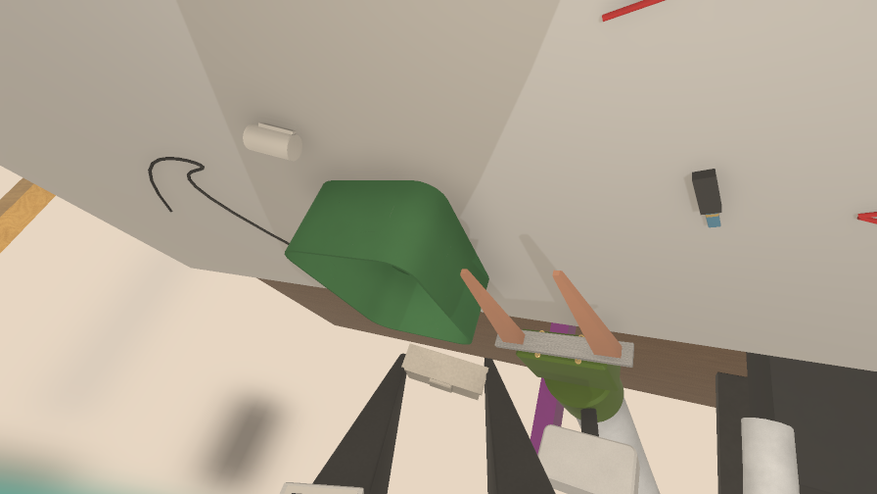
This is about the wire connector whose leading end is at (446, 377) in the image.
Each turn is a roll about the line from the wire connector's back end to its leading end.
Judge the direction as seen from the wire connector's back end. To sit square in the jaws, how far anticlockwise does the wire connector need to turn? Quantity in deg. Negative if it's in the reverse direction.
+14
